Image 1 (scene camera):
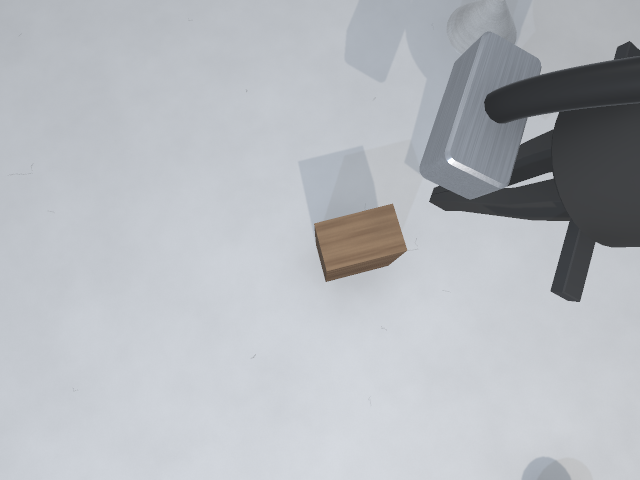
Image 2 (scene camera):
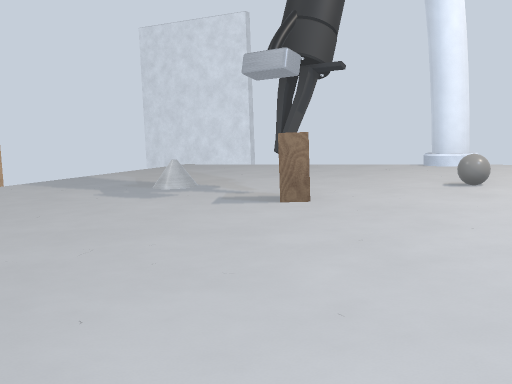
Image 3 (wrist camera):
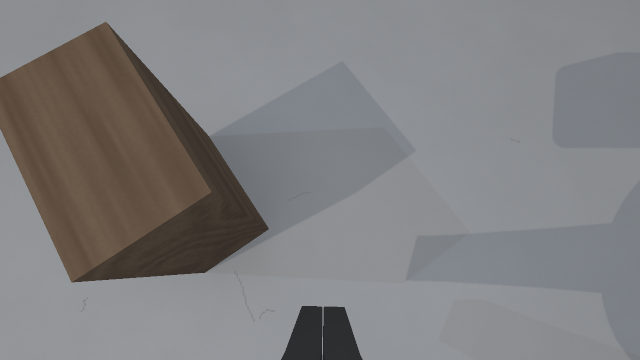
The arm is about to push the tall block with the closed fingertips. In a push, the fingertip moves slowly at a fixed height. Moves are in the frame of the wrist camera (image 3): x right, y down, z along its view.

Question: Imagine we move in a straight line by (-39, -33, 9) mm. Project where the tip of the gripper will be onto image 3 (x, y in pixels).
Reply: (182, 198)

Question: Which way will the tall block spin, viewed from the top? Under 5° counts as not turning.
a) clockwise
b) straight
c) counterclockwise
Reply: b

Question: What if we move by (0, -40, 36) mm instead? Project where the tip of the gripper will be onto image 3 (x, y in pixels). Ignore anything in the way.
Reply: (321, 177)

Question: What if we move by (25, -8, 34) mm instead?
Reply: (390, 265)
